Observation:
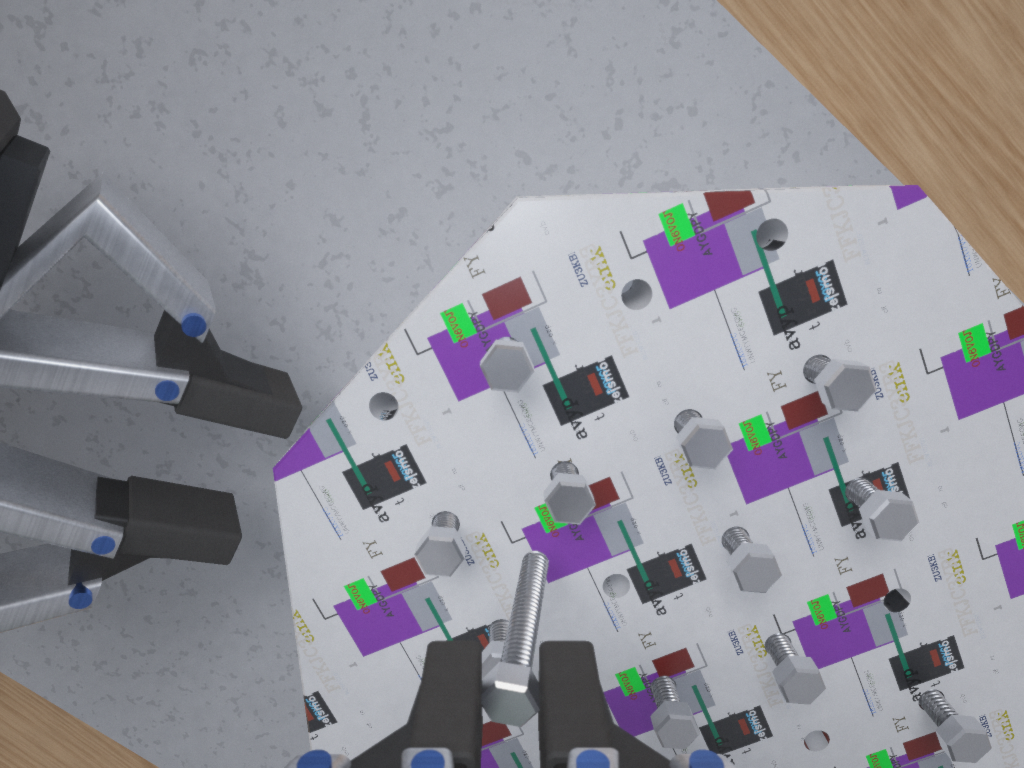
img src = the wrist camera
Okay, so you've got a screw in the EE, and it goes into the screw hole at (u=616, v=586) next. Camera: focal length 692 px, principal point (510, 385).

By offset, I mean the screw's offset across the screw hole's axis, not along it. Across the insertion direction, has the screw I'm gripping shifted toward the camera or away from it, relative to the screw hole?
It has shifted toward the camera.

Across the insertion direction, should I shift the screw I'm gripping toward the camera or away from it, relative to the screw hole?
I should shift it away from the camera.

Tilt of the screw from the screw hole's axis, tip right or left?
right

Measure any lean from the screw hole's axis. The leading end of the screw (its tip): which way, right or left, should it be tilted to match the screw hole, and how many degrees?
Left, 9.8°

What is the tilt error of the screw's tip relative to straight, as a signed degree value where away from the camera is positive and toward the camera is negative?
-5.8°

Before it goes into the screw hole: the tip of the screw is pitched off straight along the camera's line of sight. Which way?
Toward the lens

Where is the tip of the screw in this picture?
(535, 561)

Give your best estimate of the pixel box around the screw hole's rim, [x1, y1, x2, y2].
[602, 573, 630, 598]

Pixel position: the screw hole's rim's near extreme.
(614, 573)

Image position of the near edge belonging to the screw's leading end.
(533, 550)

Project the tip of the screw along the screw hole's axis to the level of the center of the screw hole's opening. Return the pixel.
(534, 539)

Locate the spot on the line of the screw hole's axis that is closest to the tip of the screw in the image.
(622, 609)
